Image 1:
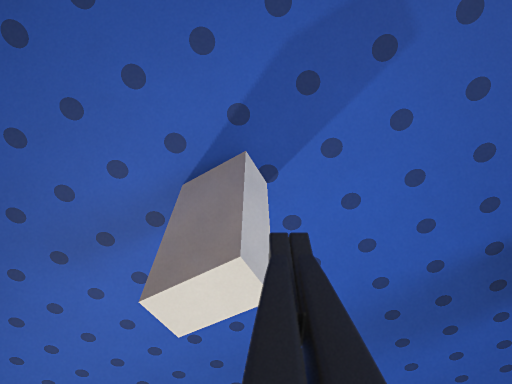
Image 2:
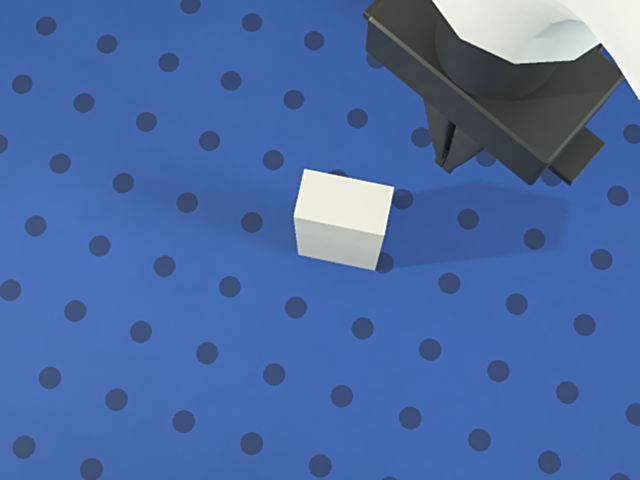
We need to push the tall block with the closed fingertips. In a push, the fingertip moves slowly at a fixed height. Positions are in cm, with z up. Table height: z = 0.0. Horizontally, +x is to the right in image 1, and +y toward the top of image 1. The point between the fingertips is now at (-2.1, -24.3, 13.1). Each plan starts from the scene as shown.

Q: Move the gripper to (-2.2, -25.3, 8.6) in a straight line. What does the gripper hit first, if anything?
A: Nothing

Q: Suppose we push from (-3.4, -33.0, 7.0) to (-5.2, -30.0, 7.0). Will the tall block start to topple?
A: Yes

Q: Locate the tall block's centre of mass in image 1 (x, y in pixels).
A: (217, 228)
